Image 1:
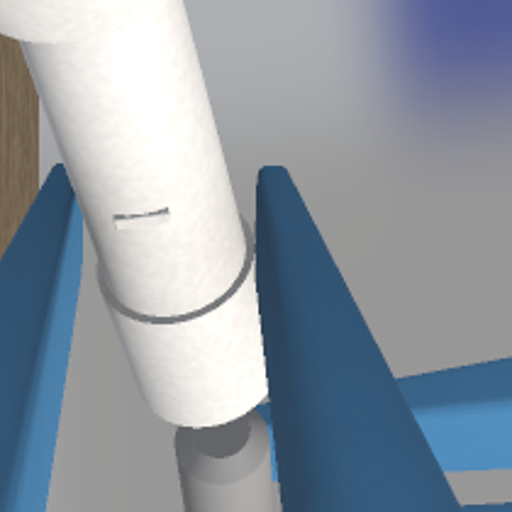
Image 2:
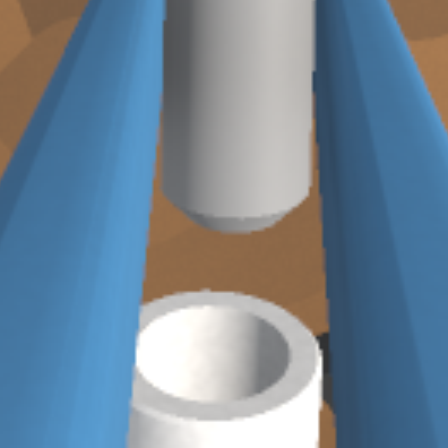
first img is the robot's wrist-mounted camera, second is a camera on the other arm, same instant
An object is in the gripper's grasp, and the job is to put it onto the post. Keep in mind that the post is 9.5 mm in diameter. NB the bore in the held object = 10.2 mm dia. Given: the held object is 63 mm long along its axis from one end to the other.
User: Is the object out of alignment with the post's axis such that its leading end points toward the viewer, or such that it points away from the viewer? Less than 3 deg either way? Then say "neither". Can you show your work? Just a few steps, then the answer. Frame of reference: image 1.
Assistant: Leading end at [207, 361]
30 mm back along its center line: [140, 144]
If it were straight, that would be at [182, 145]
The difference has a component of 8.6 px away from the viewer
At about 8.95 px/mm, that's 8.6 / 8.95 = 1.0 mm
Its tail end leans asin(1.0 / 30) = 2° that way, so its leading end points toward the viewer
Answer: neither
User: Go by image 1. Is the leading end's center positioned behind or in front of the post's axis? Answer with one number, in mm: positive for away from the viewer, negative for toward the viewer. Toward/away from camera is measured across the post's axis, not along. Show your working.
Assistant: Image 1: leading end at [207, 361], post at [220, 430]
Image 2: leading end at [212, 352], post at [234, 212]
Let g be the gap along the axis, d the offset away from image 1's camera, and s the offset to the right in image 1
s ≈ -0.5 mm
In image 1 it looks 6.2 mm out along the axis: 0.52 g + 0.85 d = 6.2
In image 2 it looks 8.7 mm out along the axis: 0.91 g - 0.06 d + 0.4 s = 8.7
Solving: g = 9.9 mm, d = 1.3 mm
Answer: 1.3
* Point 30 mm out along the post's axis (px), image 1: [198, 235]
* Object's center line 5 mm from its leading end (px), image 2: [209, 419]
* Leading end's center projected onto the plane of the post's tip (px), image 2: [215, 207]
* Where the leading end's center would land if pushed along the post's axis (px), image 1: [214, 419]
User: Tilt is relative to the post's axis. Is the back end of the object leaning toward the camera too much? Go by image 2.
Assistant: No
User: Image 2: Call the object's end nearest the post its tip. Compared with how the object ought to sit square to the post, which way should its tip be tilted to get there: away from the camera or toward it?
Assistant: Away from the camera
